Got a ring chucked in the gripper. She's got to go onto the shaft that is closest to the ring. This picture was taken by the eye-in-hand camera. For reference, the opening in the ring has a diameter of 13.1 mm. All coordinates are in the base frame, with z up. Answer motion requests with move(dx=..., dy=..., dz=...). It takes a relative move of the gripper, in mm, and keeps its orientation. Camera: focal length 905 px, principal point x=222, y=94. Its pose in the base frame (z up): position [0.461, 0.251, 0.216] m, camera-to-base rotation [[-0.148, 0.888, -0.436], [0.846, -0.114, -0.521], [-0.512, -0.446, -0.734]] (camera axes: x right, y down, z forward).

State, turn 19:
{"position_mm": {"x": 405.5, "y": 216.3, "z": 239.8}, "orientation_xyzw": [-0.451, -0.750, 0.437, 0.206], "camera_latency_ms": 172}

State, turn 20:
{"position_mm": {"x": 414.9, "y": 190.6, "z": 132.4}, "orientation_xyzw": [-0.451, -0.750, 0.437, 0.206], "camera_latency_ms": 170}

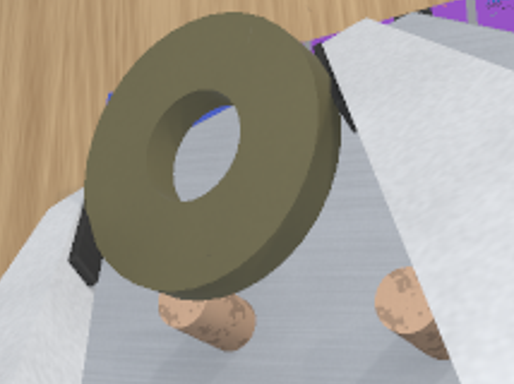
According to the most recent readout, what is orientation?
[-0.451, -0.750, 0.437, 0.206]
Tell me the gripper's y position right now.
190.6
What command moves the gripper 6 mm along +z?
move(dx=0.0, dy=0.0, dz=6.0)
